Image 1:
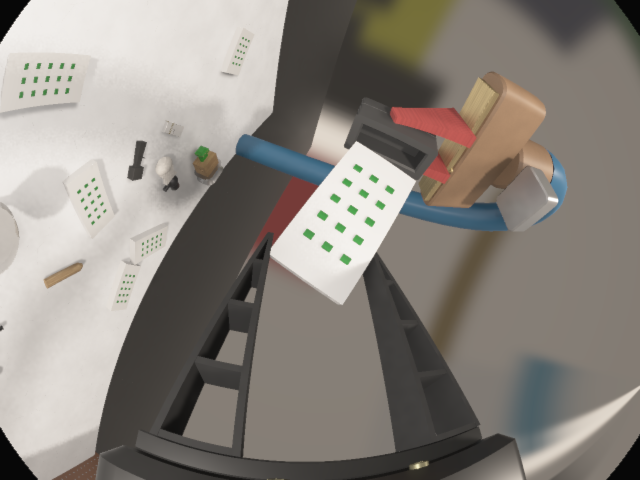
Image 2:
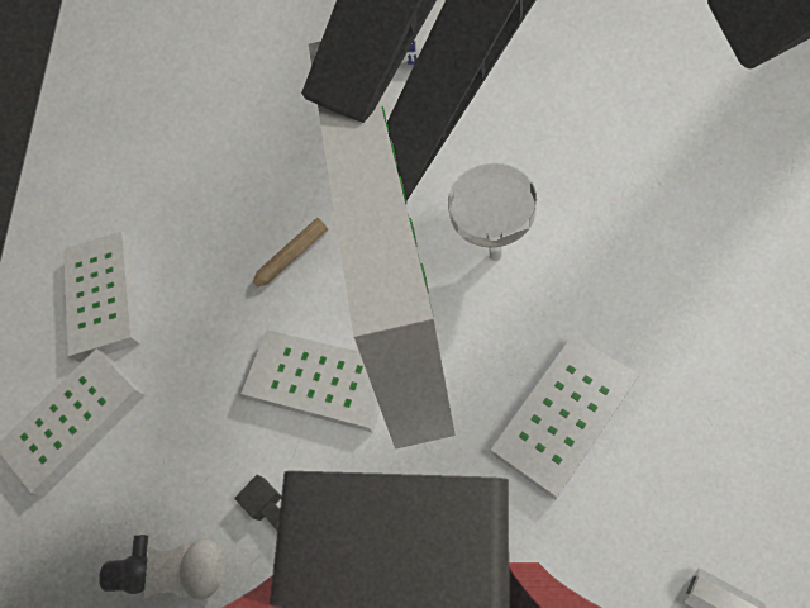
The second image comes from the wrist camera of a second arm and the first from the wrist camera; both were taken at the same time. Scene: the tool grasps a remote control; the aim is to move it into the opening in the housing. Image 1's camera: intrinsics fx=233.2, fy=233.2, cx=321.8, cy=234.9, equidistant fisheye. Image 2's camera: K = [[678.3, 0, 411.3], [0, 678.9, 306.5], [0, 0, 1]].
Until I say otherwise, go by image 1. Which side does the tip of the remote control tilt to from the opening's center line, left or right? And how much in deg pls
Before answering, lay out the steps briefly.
Tip at [383, 166]
50 mm back along its center line: [341, 227]
If it were straight, that would be at [370, 228]
The difference has a component of 29.9 px left
At about 1.95 px/mm, that's 29.9 / 1.95 = 15.3 mm
Its back end leans asin(15.3 / 50) = 18° that way, so its tip points right
=> 18° right

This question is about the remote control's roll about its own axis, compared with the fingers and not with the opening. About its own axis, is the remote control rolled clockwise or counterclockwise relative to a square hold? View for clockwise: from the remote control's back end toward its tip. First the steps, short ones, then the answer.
Across its tip, its midline runs from [354, 147] to [411, 185]
Square in the fingers, that would run from [355, 144] to [409, 187]
So it's rolled about 7° counterclockwise
=> Counterclockwise

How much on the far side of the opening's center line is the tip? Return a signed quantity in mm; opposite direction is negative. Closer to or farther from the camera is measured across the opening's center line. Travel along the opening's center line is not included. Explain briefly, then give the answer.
Image 1: tip at [383, 166], opening at [390, 148]
Image 2: tip at [411, 393], opening at [417, 497]
Let g be the gap along the axis, d the offset away from image 1's camera, and s the offset to the right in image 1
s ≈ -2.9 mm
In image 1 it looks 11.6 mm out along the axis: 0.55 g + 0.83 d + 0.01 s = 11.6
In image 2 it looks 18.5 mm out along the axis: 1.0 g + 0.02 d + 0.09 s = 18.5
Solving: g = 18.7 mm, d = 1.6 mm
=> 1.6

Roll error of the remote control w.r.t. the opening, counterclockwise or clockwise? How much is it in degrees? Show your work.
Across its tip, its midline runs from [354, 147] to [411, 185]
Matched to the opening, that would run from [354, 147] to [411, 185]
So it's rolled about 0°
=> 0°

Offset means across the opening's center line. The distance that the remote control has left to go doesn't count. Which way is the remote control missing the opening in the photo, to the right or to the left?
It's missing it to the left.

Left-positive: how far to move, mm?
-2.9 mm

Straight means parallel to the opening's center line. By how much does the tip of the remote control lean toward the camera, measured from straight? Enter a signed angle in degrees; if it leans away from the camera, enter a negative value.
10°
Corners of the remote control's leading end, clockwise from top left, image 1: [356, 141], [415, 181], [406, 190], [351, 153]
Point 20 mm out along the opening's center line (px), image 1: [387, 166]
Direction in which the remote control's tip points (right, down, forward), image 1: [0.56, -0.78, 0.28]
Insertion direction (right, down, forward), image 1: [0.29, -0.80, 0.52]
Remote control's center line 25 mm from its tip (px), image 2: [390, 289]
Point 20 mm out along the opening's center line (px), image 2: [422, 384]
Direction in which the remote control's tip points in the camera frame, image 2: [0.18, 0.78, -0.59]
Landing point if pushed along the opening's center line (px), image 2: [406, 498]
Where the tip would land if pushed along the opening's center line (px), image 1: [385, 149]
